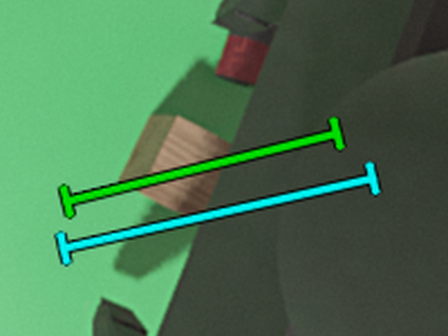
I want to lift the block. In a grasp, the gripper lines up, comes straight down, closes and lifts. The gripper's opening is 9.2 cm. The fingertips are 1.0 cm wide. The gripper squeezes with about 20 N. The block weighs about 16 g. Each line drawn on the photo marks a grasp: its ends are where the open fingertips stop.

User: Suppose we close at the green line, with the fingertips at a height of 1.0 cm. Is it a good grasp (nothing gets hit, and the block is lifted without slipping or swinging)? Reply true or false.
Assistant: true
